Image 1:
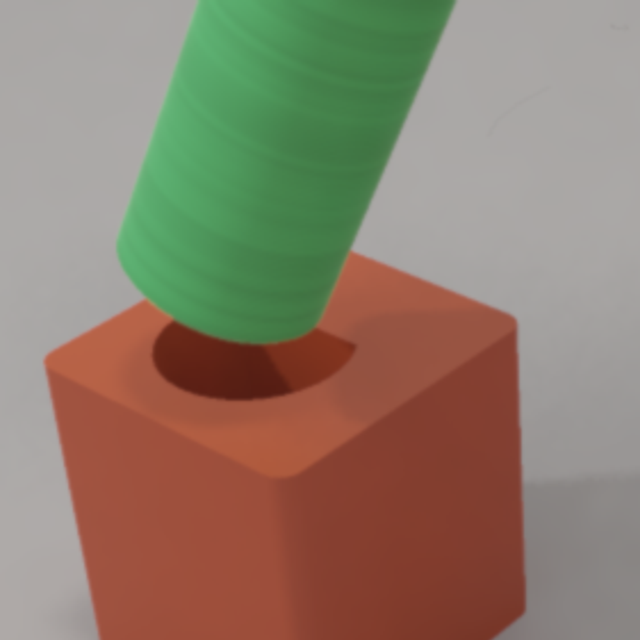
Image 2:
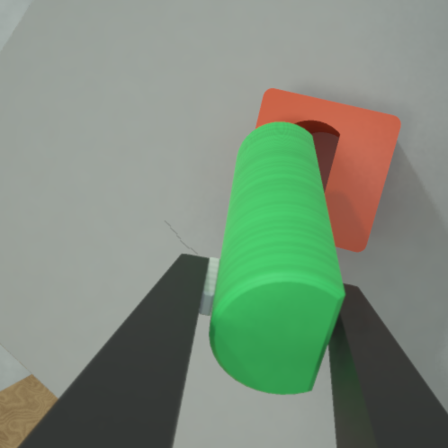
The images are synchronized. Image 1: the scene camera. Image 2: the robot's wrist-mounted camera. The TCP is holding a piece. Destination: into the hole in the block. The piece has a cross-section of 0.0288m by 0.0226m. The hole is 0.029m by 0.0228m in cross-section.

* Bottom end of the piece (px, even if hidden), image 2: (279, 163)
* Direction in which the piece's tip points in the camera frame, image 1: [-0.38, 0.72, 0.58]
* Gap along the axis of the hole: 15 mm
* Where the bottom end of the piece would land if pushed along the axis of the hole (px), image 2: (286, 165)
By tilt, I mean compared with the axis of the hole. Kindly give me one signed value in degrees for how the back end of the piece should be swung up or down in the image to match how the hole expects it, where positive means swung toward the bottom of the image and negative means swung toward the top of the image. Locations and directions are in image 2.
-22°
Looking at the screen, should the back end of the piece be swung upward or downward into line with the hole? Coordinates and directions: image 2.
upward
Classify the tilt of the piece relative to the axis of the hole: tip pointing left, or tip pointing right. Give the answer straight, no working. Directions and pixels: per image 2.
Left
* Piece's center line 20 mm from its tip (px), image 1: (267, 155)
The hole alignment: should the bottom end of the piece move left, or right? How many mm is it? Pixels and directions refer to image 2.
8 mm right
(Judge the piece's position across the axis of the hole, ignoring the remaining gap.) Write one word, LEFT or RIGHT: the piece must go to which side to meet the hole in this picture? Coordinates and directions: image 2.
RIGHT
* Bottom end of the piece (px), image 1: (219, 280)
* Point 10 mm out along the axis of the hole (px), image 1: (247, 281)
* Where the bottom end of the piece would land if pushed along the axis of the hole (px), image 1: (231, 374)
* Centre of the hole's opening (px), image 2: (308, 161)
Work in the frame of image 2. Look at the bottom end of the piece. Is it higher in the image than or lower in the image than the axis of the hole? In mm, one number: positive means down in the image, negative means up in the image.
1
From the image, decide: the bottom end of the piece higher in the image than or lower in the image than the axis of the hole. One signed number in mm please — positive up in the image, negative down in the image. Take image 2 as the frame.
-1
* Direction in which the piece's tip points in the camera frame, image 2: [0.03, -0.51, 0.86]
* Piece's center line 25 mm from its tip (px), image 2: (280, 192)
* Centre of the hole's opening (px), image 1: (255, 343)
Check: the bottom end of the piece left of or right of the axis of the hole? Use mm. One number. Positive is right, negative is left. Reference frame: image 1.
-4
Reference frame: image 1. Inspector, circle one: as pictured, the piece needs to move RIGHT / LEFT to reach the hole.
Right
